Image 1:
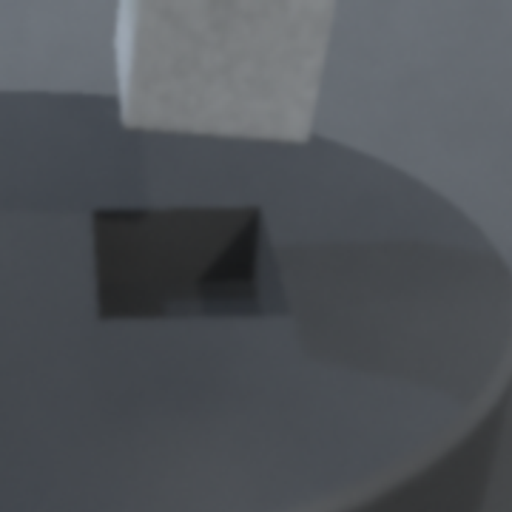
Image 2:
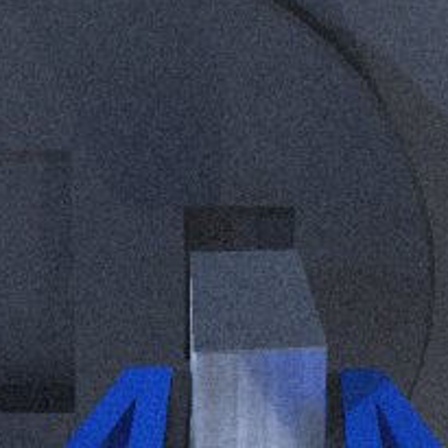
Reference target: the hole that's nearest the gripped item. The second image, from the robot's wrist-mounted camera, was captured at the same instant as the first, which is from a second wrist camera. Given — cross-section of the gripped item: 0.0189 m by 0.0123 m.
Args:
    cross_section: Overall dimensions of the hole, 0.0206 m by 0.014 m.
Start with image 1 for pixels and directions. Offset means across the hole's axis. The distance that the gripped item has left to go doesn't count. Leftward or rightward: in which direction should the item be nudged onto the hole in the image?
Leftward

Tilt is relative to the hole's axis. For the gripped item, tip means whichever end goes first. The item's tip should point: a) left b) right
b
